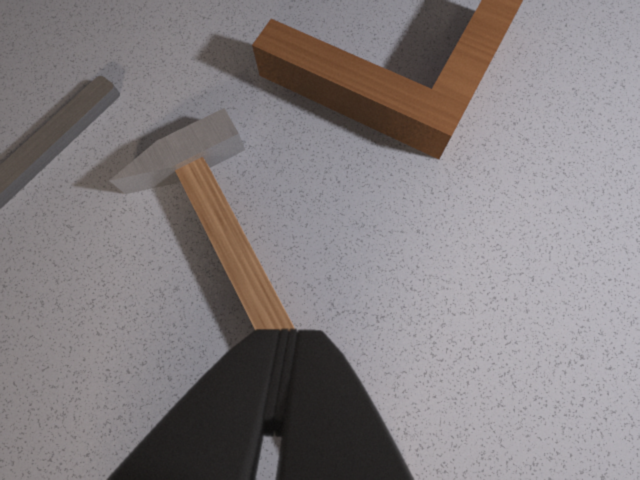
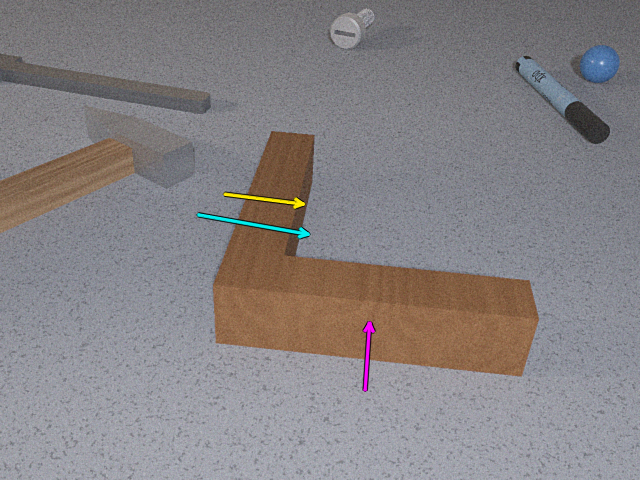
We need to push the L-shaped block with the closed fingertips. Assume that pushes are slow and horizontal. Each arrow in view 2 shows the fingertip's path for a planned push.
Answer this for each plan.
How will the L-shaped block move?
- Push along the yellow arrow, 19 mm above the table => It slides, and turns clockwise by about 15° (seen from above).
